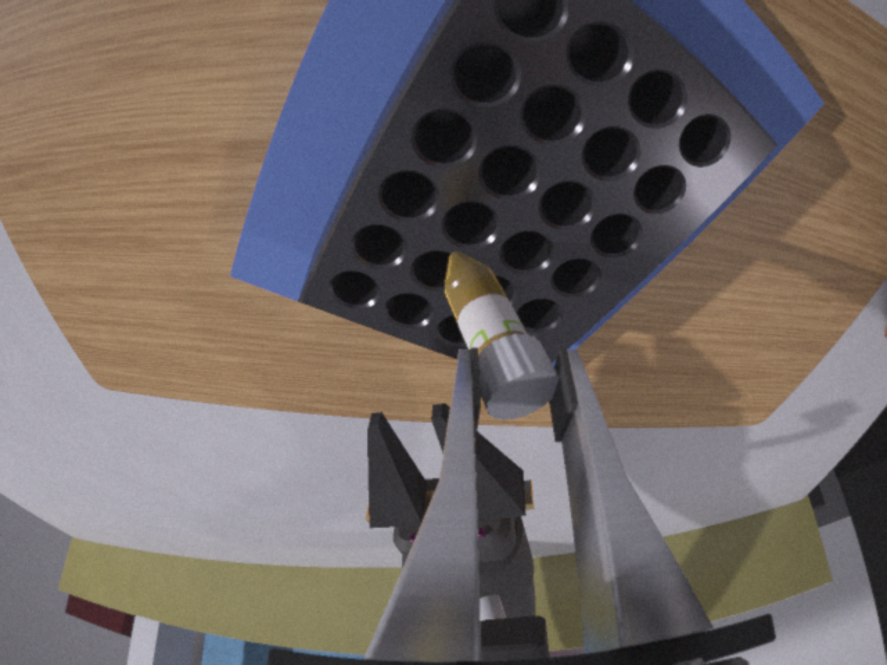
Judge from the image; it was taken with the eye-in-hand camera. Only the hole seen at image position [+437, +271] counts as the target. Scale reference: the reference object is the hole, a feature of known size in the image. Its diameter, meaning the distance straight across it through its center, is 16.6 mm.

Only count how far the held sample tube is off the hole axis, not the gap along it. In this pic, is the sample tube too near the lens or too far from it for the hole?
Too near

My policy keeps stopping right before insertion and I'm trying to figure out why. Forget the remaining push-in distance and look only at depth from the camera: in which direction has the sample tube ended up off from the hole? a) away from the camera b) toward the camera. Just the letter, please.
b

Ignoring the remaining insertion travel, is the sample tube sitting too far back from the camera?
No.

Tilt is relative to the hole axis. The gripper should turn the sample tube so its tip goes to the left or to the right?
So the tip goes to the right.

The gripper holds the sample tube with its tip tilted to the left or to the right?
The tip is tilted to the left.

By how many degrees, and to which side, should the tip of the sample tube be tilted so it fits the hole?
16° to the right

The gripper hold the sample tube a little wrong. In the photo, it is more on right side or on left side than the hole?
Right side

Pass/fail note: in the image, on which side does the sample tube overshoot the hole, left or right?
Right
